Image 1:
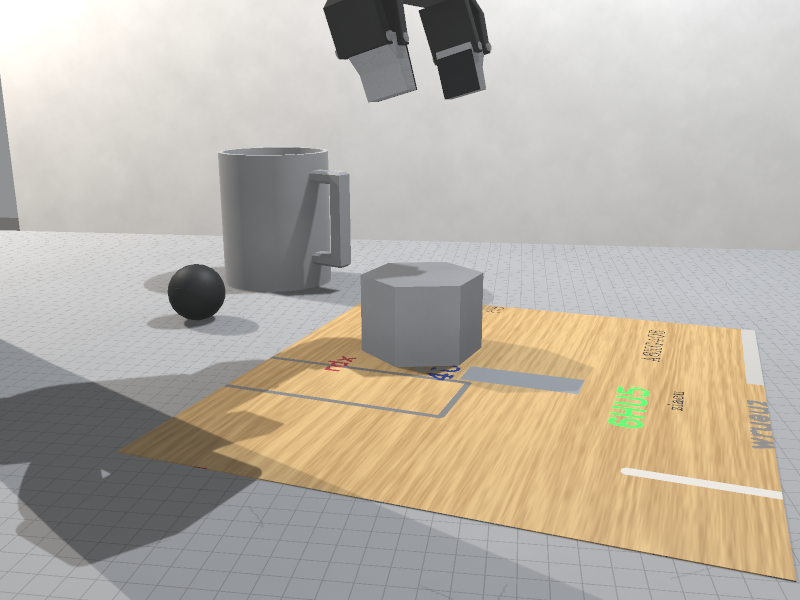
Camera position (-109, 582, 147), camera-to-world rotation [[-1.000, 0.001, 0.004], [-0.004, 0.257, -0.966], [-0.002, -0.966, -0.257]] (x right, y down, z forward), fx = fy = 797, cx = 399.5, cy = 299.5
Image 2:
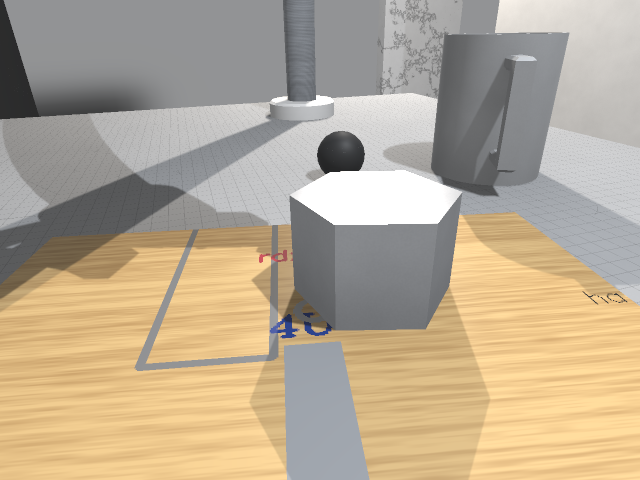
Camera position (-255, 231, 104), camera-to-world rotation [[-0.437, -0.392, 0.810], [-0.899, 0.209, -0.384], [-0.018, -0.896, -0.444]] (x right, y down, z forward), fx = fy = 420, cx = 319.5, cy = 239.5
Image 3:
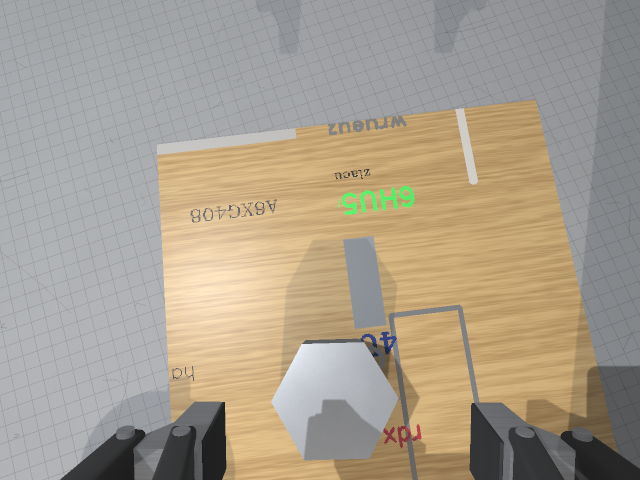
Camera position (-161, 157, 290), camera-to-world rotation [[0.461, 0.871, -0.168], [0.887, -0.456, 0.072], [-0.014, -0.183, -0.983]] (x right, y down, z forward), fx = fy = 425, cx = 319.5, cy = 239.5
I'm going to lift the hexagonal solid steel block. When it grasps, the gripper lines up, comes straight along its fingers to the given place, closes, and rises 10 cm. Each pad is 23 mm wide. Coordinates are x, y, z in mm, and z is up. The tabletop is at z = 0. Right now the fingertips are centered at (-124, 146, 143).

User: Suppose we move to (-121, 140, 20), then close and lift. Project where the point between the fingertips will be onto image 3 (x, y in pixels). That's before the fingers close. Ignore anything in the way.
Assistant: (331, 391)

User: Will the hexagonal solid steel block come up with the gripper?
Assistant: Yes.
